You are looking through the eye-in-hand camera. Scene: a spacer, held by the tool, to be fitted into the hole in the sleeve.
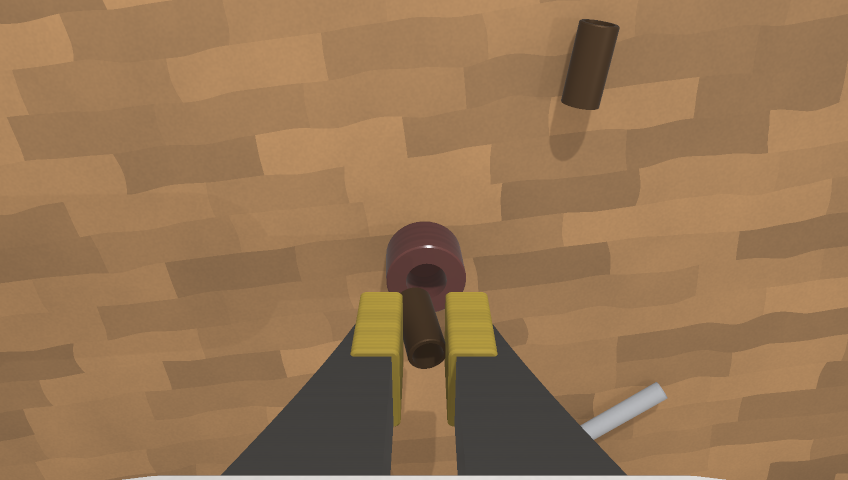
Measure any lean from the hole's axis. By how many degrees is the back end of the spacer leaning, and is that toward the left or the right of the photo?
8°, toward the right.
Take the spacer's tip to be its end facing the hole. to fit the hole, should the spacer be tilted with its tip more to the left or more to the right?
right
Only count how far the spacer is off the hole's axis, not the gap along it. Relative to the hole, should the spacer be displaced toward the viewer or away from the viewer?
Toward the viewer
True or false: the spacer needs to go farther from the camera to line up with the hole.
False
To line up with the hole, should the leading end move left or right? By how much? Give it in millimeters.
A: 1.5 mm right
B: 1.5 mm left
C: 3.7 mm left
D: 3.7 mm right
D
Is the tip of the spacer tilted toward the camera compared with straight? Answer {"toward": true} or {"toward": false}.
{"toward": true}
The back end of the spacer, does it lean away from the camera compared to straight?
Yes
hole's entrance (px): (426, 281)
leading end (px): (412, 302)
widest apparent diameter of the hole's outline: 41 px
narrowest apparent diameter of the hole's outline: 34 px
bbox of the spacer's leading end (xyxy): [394, 287, 430, 316]
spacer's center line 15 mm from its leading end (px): (425, 345)
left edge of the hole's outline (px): (406, 283)
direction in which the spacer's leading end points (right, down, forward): [-0.20, -0.55, 0.81]
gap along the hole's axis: 6.6 mm
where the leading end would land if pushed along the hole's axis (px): (411, 287)
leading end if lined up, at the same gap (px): (428, 296)
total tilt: 10 deg
